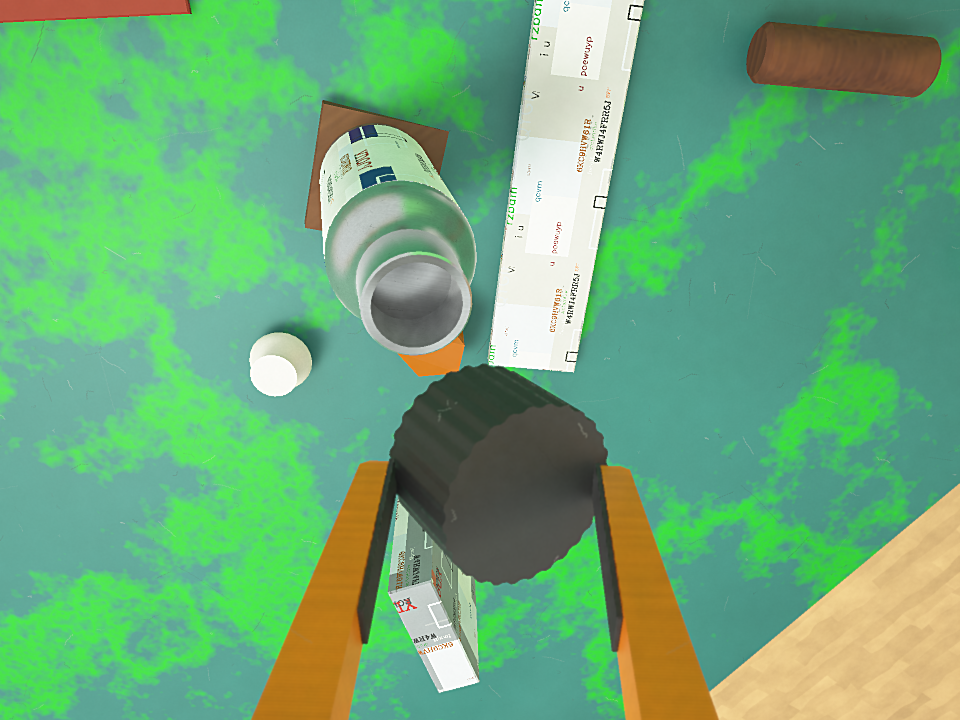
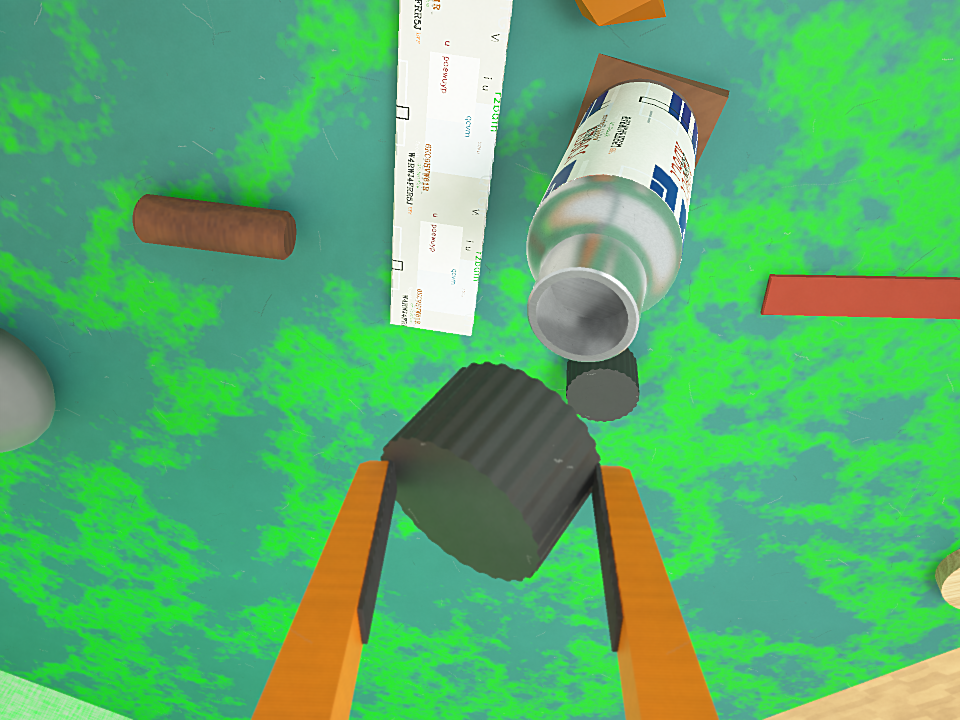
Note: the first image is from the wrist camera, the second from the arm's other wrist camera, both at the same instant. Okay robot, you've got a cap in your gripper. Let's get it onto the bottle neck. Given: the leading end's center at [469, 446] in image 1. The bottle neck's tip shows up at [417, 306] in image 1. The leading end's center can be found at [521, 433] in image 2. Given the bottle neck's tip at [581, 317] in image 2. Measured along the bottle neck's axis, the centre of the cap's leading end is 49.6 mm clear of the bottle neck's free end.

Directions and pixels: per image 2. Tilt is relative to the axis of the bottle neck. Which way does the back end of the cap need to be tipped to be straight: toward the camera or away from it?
The back end needs to be tipped toward the camera.
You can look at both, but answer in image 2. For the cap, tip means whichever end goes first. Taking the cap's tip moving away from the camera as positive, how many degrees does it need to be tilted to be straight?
10°
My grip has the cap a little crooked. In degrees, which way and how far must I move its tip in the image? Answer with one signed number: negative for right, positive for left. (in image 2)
17°
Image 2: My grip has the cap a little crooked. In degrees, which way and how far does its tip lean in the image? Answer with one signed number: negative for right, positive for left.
-17°
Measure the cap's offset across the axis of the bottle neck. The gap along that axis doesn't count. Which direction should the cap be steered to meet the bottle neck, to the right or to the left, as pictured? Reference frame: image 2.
It should be steered to the right.
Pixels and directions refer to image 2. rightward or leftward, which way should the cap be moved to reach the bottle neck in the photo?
rightward
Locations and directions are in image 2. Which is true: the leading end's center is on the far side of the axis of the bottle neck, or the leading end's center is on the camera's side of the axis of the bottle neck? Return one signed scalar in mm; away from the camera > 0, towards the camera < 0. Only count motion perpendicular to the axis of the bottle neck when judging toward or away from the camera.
-6.2
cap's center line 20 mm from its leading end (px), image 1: [530, 496]
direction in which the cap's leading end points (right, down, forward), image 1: [-0.50, -0.31, 0.81]
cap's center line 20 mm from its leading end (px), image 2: [456, 511]
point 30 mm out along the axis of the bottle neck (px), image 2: [556, 397]
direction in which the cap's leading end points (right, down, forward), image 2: [0.57, -0.59, 0.58]
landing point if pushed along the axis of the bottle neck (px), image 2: [571, 291]
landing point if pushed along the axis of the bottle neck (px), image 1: [430, 331]
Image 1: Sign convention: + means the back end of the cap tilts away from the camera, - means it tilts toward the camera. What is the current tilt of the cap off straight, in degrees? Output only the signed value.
-2
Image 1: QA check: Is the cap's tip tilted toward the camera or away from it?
The tip is tilted 2° away from the camera.
